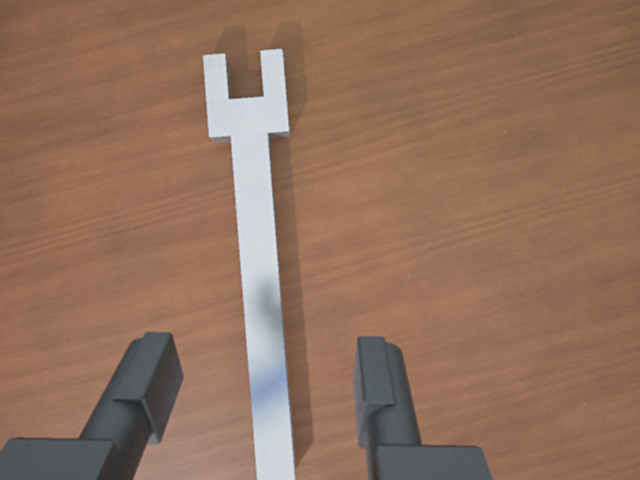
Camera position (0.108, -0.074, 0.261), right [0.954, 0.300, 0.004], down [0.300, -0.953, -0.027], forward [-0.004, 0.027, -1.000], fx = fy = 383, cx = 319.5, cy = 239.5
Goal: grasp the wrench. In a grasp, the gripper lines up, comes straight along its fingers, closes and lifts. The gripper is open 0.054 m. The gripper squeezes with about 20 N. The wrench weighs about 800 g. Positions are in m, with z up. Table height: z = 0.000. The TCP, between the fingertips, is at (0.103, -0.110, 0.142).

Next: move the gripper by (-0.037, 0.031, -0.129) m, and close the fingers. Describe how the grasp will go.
It's held firmly, and lifts cleanly.

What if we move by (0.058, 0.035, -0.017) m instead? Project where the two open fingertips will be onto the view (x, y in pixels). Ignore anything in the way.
(384, 298) and (536, 301)

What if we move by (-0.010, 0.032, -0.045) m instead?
(217, 248) and (343, 250)

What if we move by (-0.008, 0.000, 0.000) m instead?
(153, 347) and (328, 350)

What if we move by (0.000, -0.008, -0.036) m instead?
(205, 349) and (340, 352)

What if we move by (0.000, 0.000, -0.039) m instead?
(214, 329) and (345, 331)

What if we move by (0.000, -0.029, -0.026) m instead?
(180, 410) and (325, 413)

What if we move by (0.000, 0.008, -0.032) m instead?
(214, 314) and (352, 316)

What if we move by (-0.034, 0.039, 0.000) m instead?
(114, 201) and (288, 204)
